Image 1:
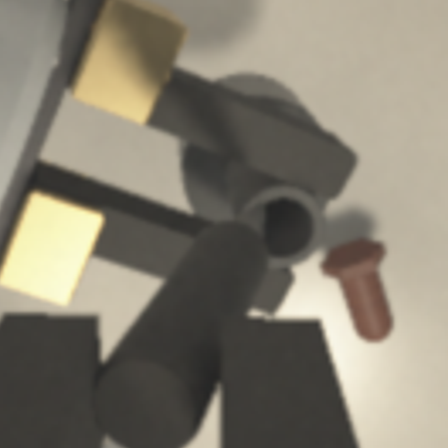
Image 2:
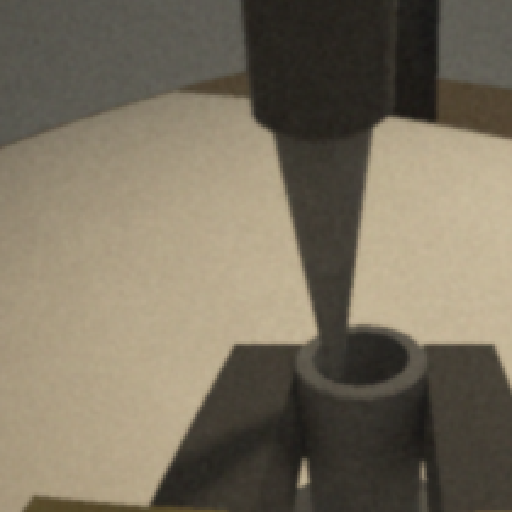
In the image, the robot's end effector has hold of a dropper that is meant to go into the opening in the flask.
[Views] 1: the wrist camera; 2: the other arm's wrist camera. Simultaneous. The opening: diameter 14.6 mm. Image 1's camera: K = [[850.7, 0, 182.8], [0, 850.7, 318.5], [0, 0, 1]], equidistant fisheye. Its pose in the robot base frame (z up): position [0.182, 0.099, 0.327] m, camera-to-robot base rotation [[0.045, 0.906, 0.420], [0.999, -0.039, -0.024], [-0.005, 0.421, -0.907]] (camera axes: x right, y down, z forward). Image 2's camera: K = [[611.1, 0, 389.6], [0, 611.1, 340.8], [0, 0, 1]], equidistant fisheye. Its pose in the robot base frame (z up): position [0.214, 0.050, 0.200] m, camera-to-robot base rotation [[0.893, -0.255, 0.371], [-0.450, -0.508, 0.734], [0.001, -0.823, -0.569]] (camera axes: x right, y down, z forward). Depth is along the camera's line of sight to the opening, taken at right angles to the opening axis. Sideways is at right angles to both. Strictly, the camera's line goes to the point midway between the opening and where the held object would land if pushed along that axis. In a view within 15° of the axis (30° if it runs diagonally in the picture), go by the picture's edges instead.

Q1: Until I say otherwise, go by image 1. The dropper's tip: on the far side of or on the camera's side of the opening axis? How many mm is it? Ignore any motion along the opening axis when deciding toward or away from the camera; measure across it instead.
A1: 7.6 mm to the camera's side

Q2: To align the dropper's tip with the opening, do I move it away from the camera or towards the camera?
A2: Away
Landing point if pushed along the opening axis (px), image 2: (335,386)
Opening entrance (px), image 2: (360,357)

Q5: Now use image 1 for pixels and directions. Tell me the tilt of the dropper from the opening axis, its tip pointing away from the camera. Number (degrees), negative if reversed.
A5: 10

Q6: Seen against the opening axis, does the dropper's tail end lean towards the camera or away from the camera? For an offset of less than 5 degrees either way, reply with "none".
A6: Towards
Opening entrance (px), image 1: (282,228)
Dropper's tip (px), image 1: (260,206)
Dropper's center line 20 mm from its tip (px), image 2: (328,262)
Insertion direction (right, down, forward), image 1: [-0.03, -0.43, 0.90]
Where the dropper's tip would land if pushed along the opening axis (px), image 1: (259,202)

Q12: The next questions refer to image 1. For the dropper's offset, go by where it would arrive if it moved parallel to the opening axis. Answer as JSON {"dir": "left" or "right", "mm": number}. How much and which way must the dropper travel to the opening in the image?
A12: {"dir": "right", "mm": 2.8}

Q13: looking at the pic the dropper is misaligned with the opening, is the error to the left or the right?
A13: to the left
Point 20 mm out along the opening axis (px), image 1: (296,261)

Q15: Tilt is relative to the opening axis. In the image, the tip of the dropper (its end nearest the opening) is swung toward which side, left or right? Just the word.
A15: right
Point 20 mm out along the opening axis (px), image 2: (357,233)
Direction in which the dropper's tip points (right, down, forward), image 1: [0.22, -0.35, 0.91]
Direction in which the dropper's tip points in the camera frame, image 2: [-0.03, 0.68, 0.73]
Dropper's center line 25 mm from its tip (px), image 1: (243,235)
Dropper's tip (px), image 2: (335,373)
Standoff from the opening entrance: 2.3 mm
